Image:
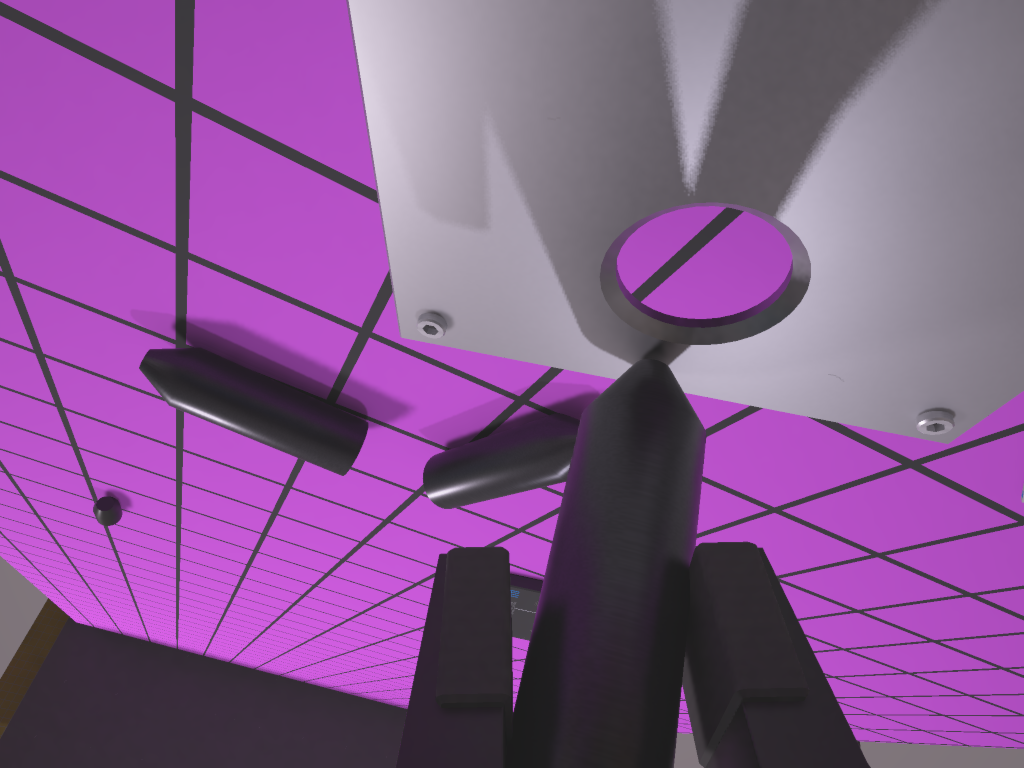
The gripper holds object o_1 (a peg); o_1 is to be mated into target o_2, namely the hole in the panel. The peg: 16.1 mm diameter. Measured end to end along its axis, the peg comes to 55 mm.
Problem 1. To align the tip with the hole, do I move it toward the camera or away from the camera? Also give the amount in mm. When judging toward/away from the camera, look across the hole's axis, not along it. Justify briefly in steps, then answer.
Tip at (651,371), hole at (700,283)
Gap along the axis ≈ 1.2 mm
Pushed straight in, it lands at (652,363)
Its miss has a component of 82.1 px away from the camera
Scale that way ≈ 5.05 px/mm
Offset = 82.1 / 5.05 = 16.3 mm
So: 16.3 mm toward
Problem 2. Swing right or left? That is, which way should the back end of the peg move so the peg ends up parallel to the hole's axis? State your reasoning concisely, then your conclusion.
Tip at (651,371)
30 mm back along its center line: (616,584)
If it were straight, that would be at (632,587)
The difference has a component of 15.9 px left
At about 9.12 px/mm, that's 15.9 / 9.12 = 1.7 mm
Its back end leans asin(1.7 / 30) = 3° that way, so its tip points right
So: right
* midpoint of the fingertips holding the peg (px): (595,590)
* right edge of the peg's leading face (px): (671,373)
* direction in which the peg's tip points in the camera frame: [0.25, -0.81, 0.53]
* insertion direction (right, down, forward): [0.19, -0.82, 0.54]
